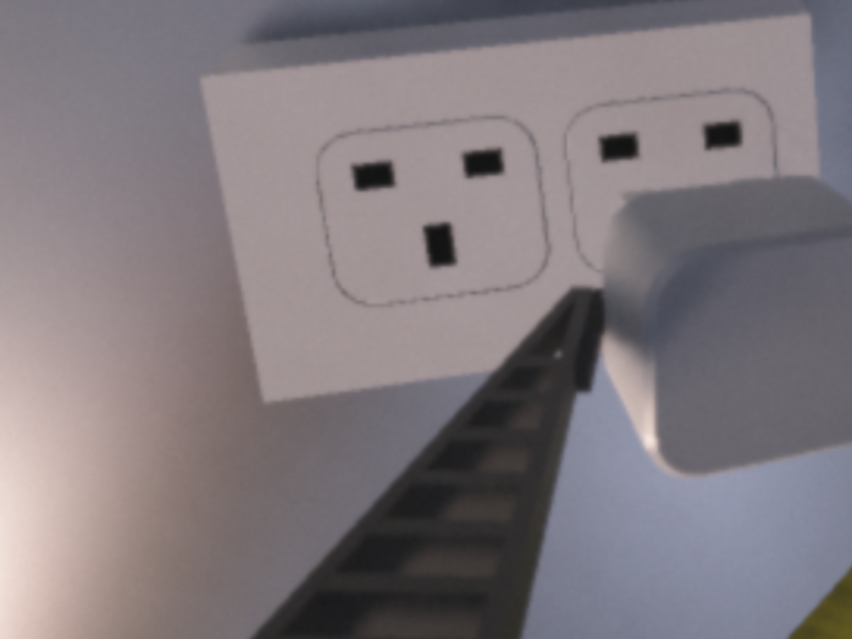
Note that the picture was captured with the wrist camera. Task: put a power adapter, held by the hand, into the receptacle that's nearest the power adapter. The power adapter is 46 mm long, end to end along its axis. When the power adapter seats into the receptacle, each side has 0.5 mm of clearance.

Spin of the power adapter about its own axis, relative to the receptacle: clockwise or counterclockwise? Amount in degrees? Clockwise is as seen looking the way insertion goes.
Clockwise, 5.7°

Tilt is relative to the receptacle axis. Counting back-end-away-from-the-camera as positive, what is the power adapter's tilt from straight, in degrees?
-2.2 degrees

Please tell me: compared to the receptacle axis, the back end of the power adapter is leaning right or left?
Right

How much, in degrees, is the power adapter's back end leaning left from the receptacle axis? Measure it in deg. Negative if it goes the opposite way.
-13.4
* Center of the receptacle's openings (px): (675, 182)
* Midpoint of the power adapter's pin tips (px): (691, 242)
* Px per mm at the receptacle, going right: 4.7
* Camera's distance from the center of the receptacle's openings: 23.3 cm
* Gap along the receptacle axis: 28.3 mm
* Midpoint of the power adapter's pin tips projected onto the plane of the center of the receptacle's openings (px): (680, 183)
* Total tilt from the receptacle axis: 13.6°
